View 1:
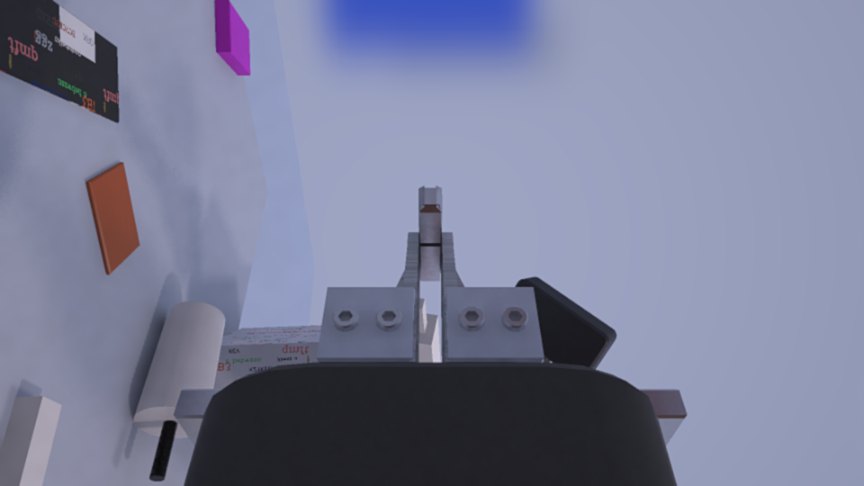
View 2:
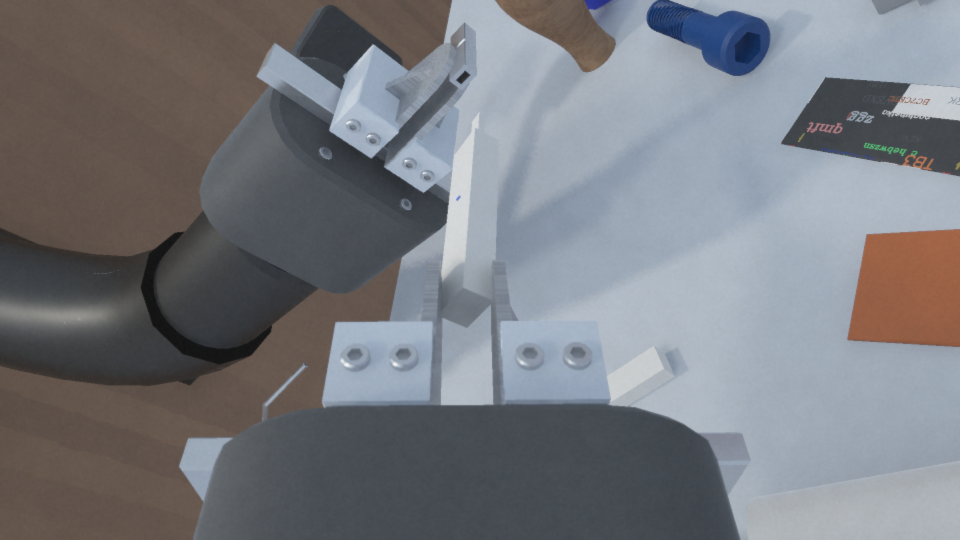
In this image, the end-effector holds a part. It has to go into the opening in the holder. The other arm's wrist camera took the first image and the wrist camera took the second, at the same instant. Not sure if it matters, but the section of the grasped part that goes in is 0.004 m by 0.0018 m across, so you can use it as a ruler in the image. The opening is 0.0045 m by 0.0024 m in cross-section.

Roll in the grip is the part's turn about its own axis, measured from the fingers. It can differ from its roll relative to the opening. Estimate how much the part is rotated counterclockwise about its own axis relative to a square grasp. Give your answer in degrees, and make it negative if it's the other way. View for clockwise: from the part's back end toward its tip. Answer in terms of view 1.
-31
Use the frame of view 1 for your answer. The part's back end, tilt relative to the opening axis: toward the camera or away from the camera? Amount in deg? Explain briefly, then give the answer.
Tip at (420, 303)
30 mm back along its center line: (425, 351)
If it were straight, that would be at (421, 348)
The difference has a component of 3.5 px toward the camera
At about 2.7 px/mm, that's 3.5 / 2.7 = 1.3 mm
Its back end leans asin(1.3 / 30) = 2° that way, so its tip points away from the camera
=> toward, 2°
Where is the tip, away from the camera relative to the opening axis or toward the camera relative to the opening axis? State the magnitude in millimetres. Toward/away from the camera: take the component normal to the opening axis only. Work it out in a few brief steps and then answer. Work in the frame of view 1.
View 1: tip at (420, 303), opening at (430, 269)
View 2: tip at (478, 118), opening at (463, 77)
Let g be the gap along the axis, d the offset away from view 1's camera, and s the offset to the right in view 1
s ≈ -2.8 mm
In view 1 it looks 10.2 mm out along the axis: 0.56 g - 0.83 d - 0.01 s = 10.2
In view 2 it looks 4.4 mm across the axis (right is positive): 0.68 d - 0.74 s = 4.4
Solving: g = 23.2 mm, d = 3.4 mm
=> away, 3.4 mm
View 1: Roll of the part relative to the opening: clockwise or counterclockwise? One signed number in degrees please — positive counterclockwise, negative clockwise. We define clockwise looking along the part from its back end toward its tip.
+11
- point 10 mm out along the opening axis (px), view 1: (430, 289)
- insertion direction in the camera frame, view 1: [0.00, -0.60, -0.80]
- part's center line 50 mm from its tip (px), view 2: (469, 239)
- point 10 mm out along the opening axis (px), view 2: (463, 94)
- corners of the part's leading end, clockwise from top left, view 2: (479, 111), (484, 114), (477, 124), (472, 121)
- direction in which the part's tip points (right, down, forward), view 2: [0.04, -0.73, 0.69]
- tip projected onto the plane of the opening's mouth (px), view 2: (477, 75)
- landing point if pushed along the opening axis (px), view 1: (419, 258)
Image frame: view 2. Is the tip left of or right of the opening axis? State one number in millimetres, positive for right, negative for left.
+4.4
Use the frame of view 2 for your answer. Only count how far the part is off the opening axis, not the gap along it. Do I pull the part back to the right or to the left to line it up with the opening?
left
